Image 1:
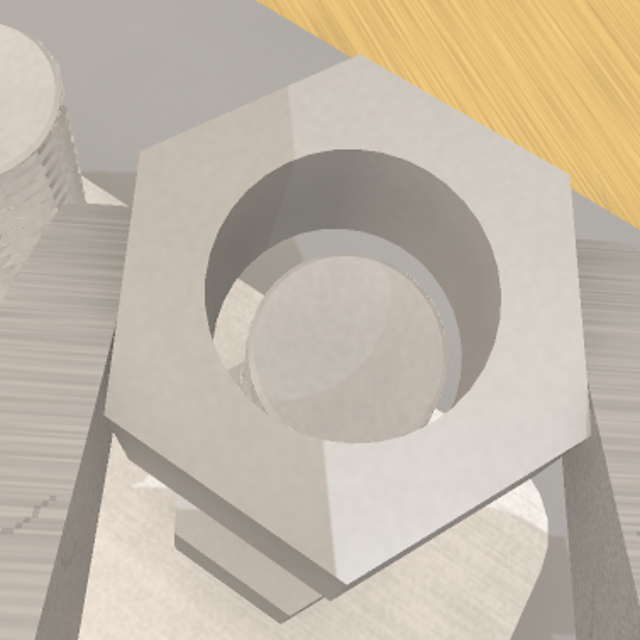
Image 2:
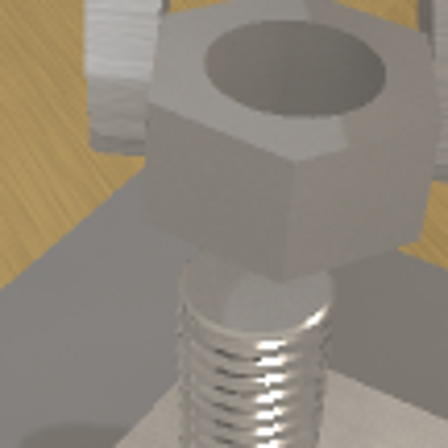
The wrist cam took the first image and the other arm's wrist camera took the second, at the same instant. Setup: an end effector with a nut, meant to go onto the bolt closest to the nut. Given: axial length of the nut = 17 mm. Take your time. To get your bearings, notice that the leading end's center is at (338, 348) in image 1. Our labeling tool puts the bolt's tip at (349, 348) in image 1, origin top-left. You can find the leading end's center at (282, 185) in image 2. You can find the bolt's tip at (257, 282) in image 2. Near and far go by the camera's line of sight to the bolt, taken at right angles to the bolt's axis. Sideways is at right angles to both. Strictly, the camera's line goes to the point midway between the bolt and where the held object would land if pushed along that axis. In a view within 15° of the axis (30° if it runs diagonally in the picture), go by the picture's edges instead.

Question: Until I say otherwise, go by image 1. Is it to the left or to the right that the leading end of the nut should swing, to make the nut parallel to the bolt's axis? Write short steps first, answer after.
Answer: Leading end at (338, 348)
10 mm back along its center line: (346, 314)
If it were straight, that would be at (353, 311)
The difference has a component of 5.0 px to the left
At about 13.35 px/mm, that's 5.0 / 13.35 = 0.4 mm
Its tail end leans asin(0.4 / 10) = 2° that way, so its leading end points to the right
Answer: left
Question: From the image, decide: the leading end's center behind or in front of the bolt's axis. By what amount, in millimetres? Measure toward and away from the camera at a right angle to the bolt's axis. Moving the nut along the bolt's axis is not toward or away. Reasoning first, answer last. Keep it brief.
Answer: Image 1: leading end at (338, 348), bolt at (349, 348)
Image 2: leading end at (282, 185), bolt at (257, 282)
Let g be the gap along the axis, d the offset away from image 1's camera, and s the offset to the right in image 1
s ≈ -0.9 mm
In image 1 it looks -0.4 mm out along the axis: 0.29 g + 0.96 d + 0.01 s = -0.4
In image 2 it looks 11.8 mm out along the axis: 0.74 g - 0.62 d + 0.25 s = 11.8
Solving: g = 12.7 mm, d = -4.2 mm
Answer: in front, 4.2 mm
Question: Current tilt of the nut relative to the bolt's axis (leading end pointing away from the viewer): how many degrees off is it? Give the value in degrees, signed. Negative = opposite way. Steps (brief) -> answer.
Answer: If it were straight, the nut would be seen about 17° from end-on
It's seen about 15° from end-on
Its tail end leans 17 - 15 = 2° toward the viewer, so its leading end points away from the viewer
Answer: 2
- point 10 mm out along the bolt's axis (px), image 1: (363, 316)
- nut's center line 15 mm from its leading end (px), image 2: (293, 81)
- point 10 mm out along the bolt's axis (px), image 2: (260, 220)
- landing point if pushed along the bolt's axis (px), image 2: (277, 263)
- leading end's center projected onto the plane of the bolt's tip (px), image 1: (322, 386)
